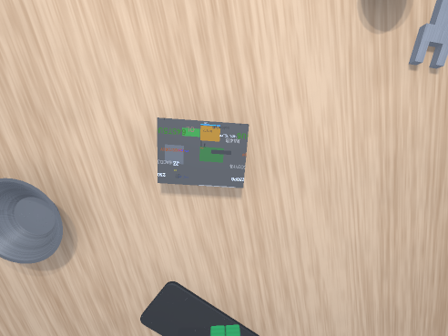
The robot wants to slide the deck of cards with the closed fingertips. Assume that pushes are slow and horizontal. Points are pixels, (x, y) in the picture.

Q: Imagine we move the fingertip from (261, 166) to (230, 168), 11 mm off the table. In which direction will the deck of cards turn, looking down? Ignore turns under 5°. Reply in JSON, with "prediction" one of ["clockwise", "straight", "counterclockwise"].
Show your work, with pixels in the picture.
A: In the picture, it goes mostly left.
The center of mass is at (202, 154).
The push's line passes below the center of mass.
Pushing left, below the center of mass, turns it clockwise.
Answer: {"prediction": "clockwise"}
